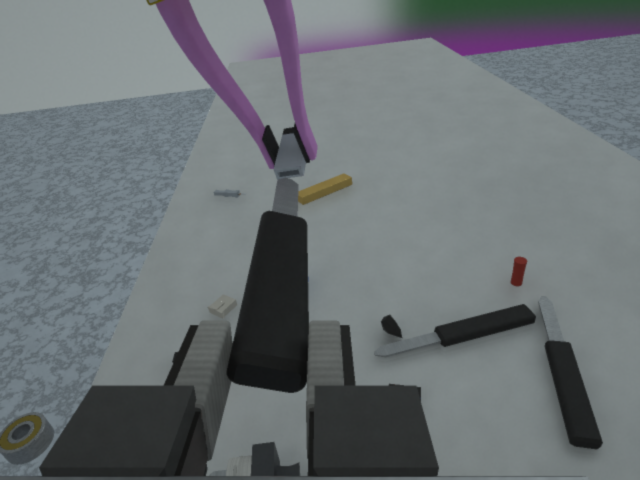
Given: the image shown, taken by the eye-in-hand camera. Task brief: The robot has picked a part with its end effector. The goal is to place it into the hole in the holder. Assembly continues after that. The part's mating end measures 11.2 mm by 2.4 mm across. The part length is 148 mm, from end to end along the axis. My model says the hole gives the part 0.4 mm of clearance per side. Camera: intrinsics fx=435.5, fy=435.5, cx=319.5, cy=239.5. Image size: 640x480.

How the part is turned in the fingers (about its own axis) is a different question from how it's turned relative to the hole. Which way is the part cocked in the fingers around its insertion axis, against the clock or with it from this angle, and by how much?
With the clock, 14°
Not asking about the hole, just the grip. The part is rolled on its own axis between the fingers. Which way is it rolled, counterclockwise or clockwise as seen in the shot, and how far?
Clockwise, 14°
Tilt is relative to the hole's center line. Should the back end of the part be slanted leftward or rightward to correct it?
It should be slanted leftward.
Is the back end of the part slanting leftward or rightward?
It slants rightward.
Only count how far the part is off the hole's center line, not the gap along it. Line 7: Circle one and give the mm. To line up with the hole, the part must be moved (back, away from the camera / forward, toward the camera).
Back, away from the camera, 1.5 mm
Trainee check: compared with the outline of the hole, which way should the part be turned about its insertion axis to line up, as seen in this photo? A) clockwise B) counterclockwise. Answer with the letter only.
B
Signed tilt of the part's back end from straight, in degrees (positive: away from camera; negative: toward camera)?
-20°
